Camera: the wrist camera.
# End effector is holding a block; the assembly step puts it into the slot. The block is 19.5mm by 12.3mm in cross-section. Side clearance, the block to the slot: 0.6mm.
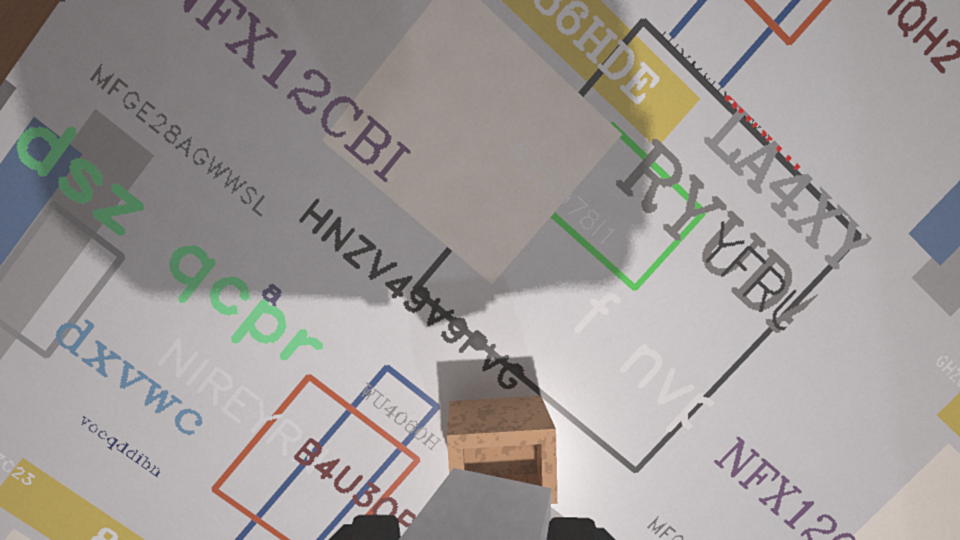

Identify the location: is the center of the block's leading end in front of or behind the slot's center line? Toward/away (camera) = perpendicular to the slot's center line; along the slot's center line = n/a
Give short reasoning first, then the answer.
Leading end at x=500, y=506, slot at x=503, y=470
Gap along the axis ≈ 25.4 mm
Pushed straight in, it lands at x=491, y=434
Its miss has a component of 37.1 px toward the viewer
Scale that way ≈ 3.52 px/mm
Offset = 37.1 / 3.52 = 10.5 mm
=> In front
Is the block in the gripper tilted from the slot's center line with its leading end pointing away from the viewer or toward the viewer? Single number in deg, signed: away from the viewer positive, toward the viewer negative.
11
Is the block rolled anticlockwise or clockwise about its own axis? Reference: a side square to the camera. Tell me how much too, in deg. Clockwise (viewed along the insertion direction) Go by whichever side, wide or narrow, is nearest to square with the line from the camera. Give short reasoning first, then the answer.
Across its leading end, its midline runs from x=459, y=496 to x=546, y=517
Square to the camera, that would run from x=462, y=482 to x=542, y=532
So it's rolled about 21° anticlockwise
=> Anticlockwise, 21°
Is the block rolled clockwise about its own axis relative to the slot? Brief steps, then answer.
Across its leading end, its midline runs from x=459, y=496 to x=546, y=517
Matched to the slot, that would run from x=459, y=499 to x=546, y=514
So it's rolled about 3° clockwise
=> Yes
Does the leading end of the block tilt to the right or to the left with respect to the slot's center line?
Right
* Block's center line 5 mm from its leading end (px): x=494, y=522
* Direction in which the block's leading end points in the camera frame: [0.32, 0.01, 0.95]
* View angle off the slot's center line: 35°
